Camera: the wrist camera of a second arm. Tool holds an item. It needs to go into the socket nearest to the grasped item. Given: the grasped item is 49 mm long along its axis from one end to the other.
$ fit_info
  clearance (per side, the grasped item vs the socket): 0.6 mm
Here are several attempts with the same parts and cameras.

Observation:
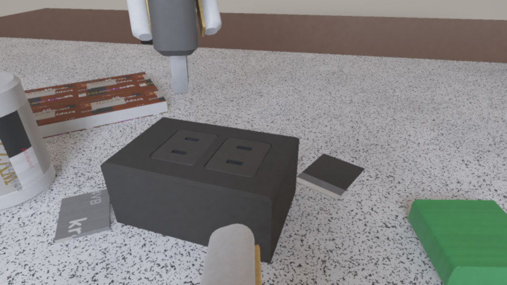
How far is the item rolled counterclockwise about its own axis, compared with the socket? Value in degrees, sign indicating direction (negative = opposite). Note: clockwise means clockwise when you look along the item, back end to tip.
28
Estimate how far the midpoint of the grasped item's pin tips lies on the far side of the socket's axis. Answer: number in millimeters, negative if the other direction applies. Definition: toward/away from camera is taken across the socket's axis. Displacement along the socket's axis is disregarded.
1.6
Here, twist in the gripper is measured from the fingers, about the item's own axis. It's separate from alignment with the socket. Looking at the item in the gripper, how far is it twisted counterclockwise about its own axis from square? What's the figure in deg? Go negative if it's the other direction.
-7
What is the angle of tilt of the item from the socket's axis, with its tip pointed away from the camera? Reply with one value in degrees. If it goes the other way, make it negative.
1
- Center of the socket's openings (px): (185, 145)
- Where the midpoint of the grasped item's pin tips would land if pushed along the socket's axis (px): (188, 143)
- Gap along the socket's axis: 28.6 mm

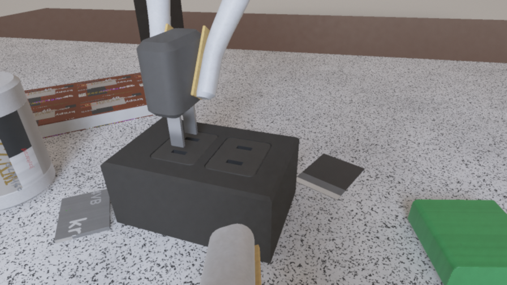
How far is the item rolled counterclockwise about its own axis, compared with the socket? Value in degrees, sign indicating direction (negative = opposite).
0
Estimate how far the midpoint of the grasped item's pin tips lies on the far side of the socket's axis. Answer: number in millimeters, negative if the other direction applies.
0.0
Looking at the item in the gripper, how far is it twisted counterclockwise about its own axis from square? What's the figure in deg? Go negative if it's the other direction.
0
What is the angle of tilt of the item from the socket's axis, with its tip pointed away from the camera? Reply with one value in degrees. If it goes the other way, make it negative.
0
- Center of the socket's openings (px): (185, 145)
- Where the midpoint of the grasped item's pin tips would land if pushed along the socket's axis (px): (185, 145)
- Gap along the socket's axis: 3.2 mm

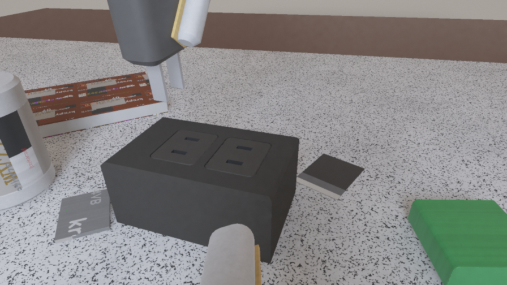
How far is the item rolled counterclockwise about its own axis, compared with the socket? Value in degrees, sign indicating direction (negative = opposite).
-3
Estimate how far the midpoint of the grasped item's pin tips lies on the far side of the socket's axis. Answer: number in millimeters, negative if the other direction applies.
-3.5
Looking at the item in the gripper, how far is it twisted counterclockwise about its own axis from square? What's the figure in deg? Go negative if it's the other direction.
0
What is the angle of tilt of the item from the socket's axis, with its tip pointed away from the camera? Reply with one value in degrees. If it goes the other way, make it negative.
4
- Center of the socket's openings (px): (185, 145)
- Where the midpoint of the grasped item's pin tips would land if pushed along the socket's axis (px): (178, 150)
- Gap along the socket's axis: 28.1 mm

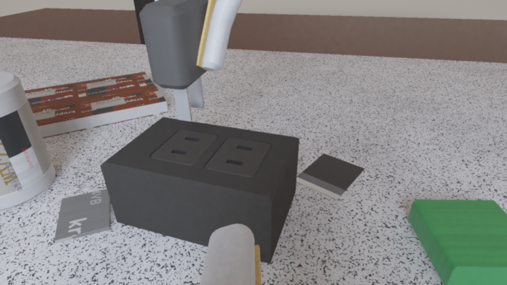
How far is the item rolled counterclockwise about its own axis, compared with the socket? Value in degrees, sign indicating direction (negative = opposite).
1
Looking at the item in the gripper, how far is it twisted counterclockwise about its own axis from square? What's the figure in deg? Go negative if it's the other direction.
7
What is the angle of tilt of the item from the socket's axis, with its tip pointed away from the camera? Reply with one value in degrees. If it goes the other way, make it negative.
2
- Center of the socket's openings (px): (185, 145)
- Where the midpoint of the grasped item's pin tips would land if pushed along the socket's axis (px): (195, 145)
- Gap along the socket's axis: 16.6 mm

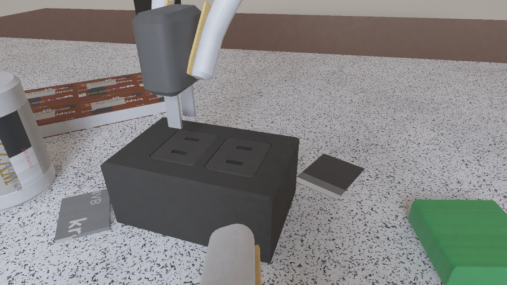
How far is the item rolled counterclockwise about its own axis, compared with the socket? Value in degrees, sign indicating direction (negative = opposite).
0
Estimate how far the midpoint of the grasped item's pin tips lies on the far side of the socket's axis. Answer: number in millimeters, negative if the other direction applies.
-0.2
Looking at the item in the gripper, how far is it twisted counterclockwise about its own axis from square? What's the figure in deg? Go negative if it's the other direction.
10
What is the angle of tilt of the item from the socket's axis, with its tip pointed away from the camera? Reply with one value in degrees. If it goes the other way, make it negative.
0
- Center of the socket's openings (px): (185, 145)
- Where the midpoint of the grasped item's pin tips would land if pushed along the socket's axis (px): (186, 145)
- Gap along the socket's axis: 12.9 mm

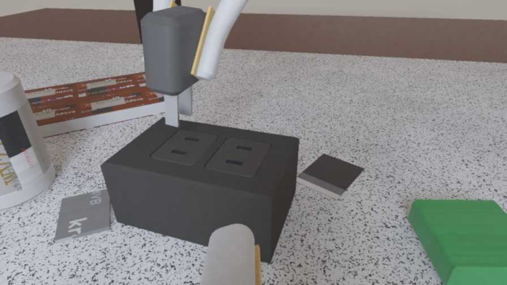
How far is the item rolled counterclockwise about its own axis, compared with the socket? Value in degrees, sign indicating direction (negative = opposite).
1
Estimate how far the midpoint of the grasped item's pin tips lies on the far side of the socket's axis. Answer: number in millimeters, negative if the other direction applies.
4.2
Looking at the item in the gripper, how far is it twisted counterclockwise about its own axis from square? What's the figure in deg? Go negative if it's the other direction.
0
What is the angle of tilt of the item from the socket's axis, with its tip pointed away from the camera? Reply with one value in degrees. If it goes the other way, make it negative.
2
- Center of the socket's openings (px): (185, 145)
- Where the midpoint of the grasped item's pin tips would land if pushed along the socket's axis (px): (182, 141)
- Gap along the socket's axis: 11.9 mm

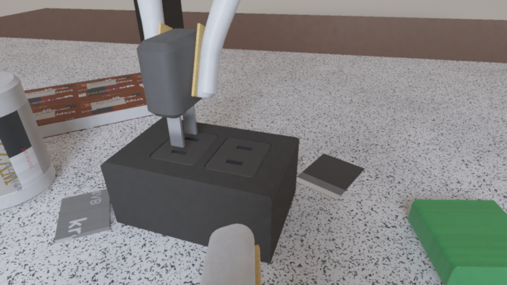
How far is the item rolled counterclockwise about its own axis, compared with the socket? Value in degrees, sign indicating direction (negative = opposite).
0
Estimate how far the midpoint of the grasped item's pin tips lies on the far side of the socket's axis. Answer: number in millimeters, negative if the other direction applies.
0.4
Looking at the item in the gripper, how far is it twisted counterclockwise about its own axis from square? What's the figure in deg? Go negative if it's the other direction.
0
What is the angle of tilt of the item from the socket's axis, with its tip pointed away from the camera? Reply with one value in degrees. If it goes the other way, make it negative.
0
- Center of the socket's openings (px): (185, 145)
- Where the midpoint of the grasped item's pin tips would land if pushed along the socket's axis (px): (185, 145)
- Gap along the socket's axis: 3.0 mm

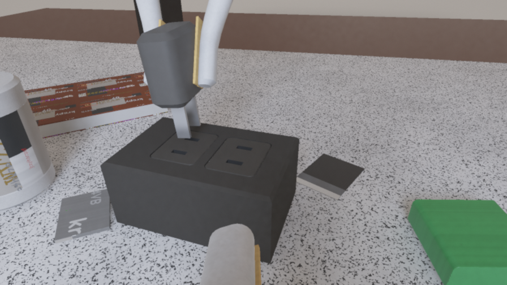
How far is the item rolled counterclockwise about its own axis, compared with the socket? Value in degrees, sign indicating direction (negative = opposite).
6
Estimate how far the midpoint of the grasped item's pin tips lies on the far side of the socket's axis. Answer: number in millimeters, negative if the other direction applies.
3.5
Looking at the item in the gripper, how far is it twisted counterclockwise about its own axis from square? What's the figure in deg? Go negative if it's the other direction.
0
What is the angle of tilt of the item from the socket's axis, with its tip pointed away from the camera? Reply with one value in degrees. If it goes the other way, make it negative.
-3
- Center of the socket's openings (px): (185, 145)
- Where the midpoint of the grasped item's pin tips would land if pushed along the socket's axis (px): (191, 141)
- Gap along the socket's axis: 5.3 mm
